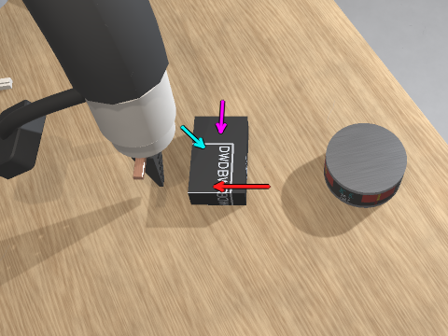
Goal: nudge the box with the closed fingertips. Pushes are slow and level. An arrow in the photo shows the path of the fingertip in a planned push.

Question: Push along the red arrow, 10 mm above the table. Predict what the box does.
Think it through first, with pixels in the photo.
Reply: The push goes from (268, 186) to (215, 186).
In the photo, it goes mostly left.
The center of mass is at (219, 159).
The push's line passes below the center of mass.
Pushing left, below the center of mass, turns it clockwise.
Answer: It slides, and turns clockwise by about 30° (seen from above).
